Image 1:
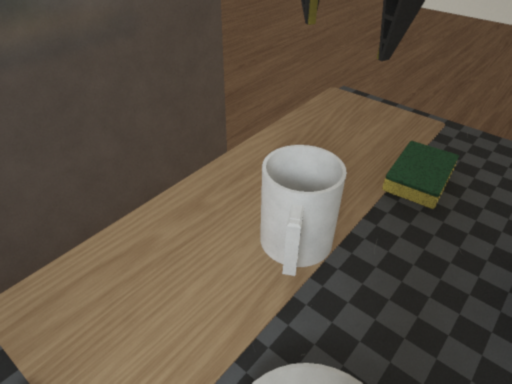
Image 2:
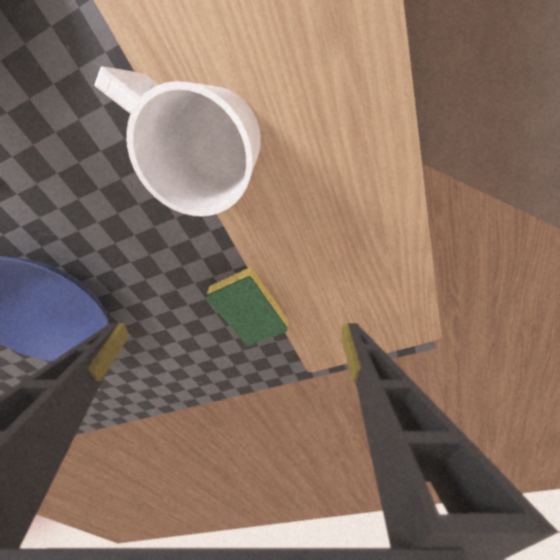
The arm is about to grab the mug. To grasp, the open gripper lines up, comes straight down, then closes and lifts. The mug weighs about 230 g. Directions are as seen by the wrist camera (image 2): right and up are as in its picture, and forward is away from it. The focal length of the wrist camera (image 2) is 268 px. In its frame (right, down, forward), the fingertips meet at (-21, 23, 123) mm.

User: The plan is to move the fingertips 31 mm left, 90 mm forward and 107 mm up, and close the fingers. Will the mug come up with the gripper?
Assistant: Yes.

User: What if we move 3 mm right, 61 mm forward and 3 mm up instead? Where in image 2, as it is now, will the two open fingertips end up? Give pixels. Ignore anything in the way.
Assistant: (182, 308) and (325, 308)

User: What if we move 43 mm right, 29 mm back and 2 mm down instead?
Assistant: (203, 349) and (482, 349)

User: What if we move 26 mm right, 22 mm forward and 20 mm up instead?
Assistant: (199, 284) and (380, 284)

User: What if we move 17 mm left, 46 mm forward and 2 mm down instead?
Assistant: (142, 319) and (298, 319)
